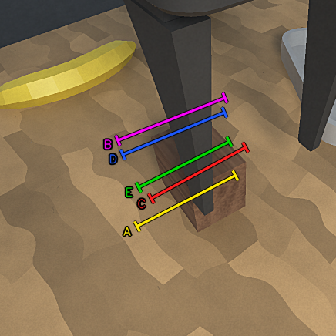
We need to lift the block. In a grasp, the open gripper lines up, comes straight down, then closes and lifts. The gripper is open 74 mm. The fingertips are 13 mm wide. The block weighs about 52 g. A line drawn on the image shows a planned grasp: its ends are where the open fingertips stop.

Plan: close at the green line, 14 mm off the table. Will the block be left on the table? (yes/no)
no
